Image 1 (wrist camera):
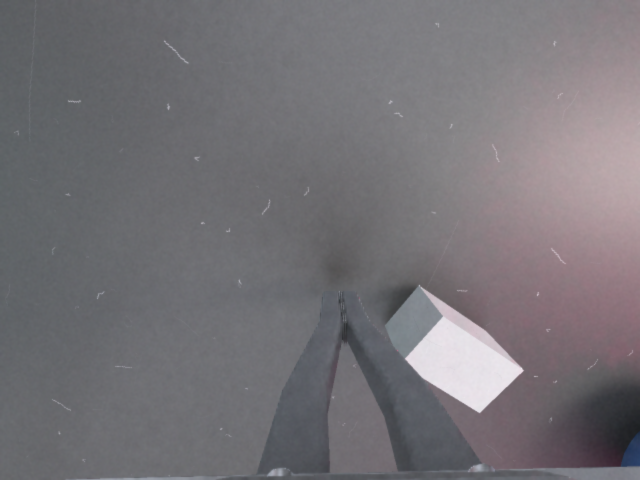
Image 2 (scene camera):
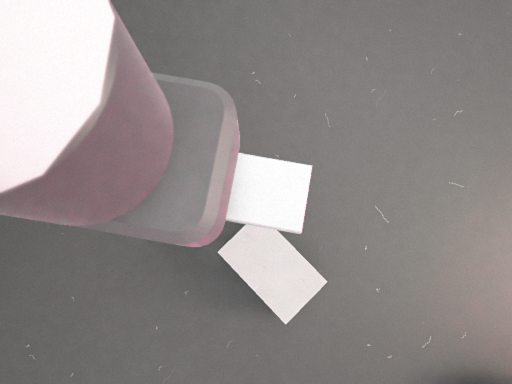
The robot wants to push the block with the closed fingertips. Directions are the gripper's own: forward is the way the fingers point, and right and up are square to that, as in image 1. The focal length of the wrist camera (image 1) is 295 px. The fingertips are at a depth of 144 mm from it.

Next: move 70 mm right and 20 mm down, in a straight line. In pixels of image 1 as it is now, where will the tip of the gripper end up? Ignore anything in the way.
(478, 333)

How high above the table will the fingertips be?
13 mm

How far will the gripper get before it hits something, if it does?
About 25 mm
